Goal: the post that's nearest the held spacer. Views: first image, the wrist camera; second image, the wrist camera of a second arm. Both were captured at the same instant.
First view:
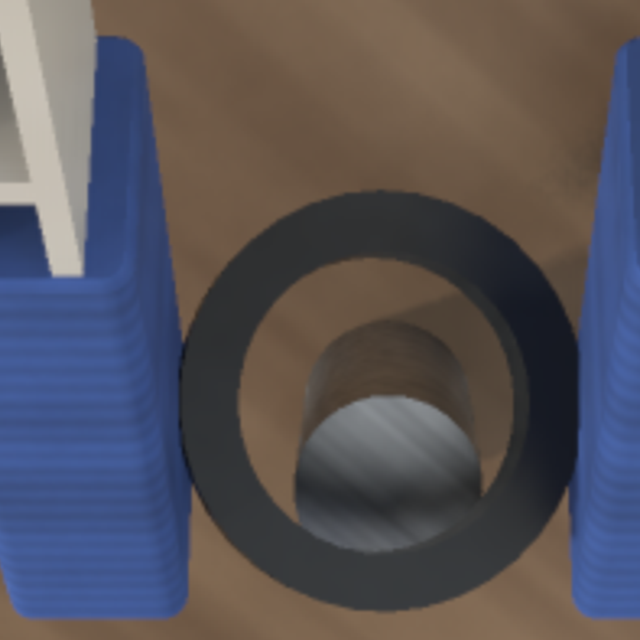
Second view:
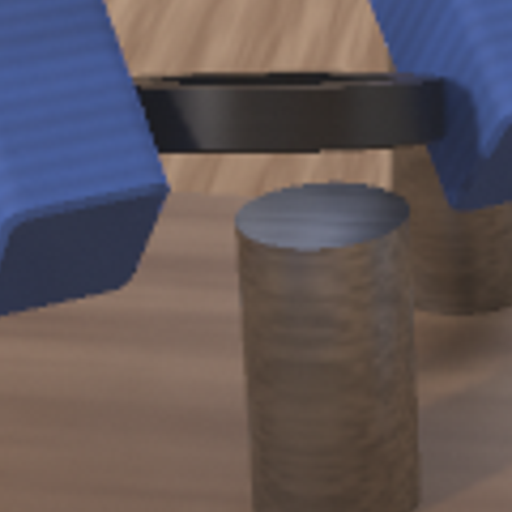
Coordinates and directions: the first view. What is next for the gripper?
Tilt the held spacer's tail end 9° left and 15° down in the image, pivoting on its leading end. Shift the held spacer 6 mm down in the image. Then push it straight on.
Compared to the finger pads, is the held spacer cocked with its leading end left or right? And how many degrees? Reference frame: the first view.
9° left
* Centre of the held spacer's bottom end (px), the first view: [374, 406]
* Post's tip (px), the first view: [388, 490]
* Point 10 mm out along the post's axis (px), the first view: [388, 537]
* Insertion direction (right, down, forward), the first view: [0.00, -0.43, 0.90]
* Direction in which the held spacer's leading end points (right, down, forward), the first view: [-0.15, -0.19, 0.97]
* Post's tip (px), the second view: [322, 214]
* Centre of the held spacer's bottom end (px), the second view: [274, 141]
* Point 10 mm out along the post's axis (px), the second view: [316, 81]
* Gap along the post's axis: 4 mm
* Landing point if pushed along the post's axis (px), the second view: [276, 188]
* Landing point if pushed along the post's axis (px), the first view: [374, 392]
